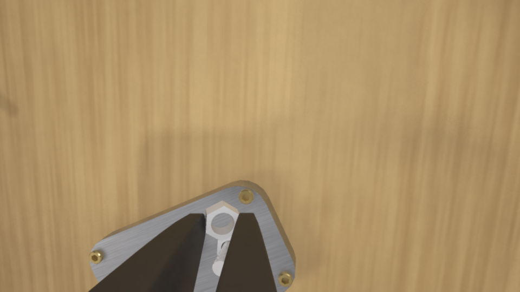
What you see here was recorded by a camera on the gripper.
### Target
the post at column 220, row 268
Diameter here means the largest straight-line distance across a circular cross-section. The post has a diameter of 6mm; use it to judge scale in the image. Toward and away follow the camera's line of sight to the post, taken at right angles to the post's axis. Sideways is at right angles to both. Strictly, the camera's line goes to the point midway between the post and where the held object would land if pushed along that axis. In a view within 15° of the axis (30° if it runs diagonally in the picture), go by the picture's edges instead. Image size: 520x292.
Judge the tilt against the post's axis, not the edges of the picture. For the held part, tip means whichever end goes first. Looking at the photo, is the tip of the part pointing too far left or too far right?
It's pointing too far left.
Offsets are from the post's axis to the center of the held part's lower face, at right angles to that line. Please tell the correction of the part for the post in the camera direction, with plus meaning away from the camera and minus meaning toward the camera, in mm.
+17.5 mm
